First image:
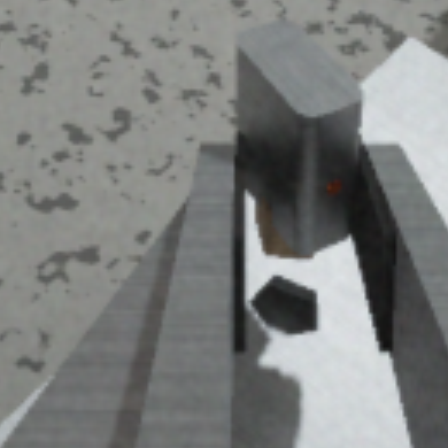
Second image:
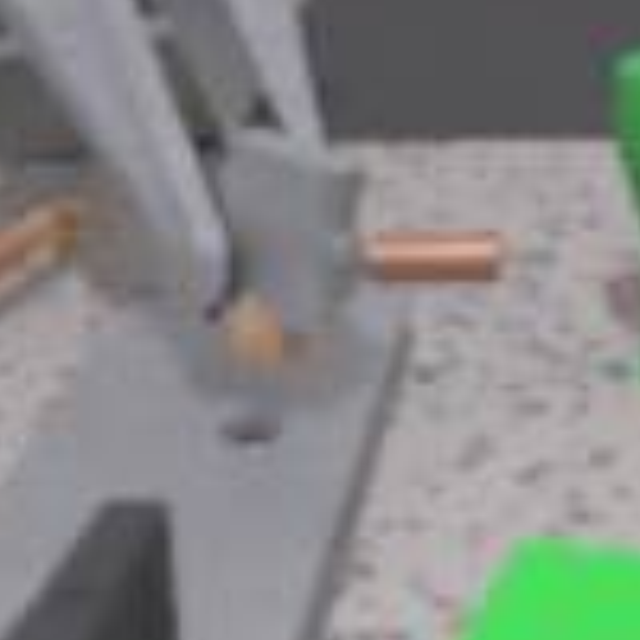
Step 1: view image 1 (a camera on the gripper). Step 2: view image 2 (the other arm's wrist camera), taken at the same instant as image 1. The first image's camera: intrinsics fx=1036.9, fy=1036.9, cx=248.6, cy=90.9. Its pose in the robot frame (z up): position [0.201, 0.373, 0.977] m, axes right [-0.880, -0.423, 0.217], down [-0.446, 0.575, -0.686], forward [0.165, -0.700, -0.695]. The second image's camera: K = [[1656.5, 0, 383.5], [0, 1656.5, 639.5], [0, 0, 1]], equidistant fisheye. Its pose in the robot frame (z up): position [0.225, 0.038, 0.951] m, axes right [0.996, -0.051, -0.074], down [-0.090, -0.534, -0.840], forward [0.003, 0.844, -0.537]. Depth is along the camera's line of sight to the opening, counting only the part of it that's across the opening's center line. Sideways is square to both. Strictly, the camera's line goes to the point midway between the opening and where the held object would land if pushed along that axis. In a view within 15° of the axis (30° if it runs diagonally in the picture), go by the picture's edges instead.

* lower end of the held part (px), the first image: x=291, y=235
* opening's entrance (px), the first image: x=287, y=306
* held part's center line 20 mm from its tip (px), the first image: x=294, y=135
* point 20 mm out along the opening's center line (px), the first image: x=320, y=231
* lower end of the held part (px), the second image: x=266, y=349
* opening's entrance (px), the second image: x=251, y=429
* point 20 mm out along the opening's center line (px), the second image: x=236, y=311
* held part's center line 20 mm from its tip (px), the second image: x=285, y=227
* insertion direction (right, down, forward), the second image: [0.07, 0.84, 0.54]
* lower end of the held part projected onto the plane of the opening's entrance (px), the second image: x=275, y=431
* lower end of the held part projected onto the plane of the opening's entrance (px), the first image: x=269, y=287
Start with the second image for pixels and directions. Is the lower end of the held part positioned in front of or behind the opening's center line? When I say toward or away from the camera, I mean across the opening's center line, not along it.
in front
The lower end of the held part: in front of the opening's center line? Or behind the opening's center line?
in front
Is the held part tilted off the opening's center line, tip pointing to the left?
yes
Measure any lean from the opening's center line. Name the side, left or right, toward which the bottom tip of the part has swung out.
left
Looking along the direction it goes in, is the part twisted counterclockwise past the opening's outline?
No.
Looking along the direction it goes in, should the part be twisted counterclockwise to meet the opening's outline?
Yes.
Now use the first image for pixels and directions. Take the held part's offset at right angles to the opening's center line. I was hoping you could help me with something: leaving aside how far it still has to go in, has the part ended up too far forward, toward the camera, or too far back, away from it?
back
